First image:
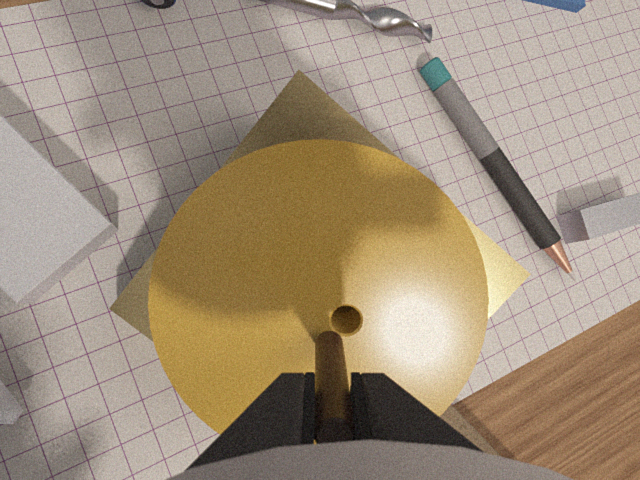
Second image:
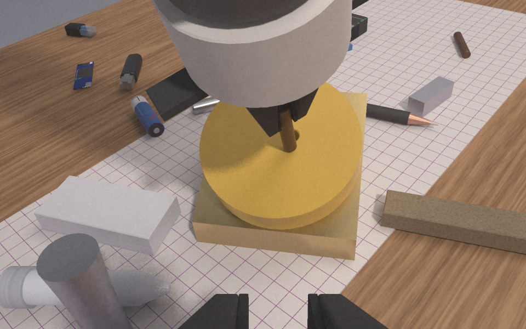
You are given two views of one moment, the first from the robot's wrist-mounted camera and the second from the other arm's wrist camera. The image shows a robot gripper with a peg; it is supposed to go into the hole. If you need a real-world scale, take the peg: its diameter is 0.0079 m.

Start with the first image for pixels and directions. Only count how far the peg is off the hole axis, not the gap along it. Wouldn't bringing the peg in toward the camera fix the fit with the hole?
Yes
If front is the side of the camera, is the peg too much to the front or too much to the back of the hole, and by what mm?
Too much to the back, 5.6 mm.
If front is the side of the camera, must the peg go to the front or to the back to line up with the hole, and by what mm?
To the front, 5.6 mm.
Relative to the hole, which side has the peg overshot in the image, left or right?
Left
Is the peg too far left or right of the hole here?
left
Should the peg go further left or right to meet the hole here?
right
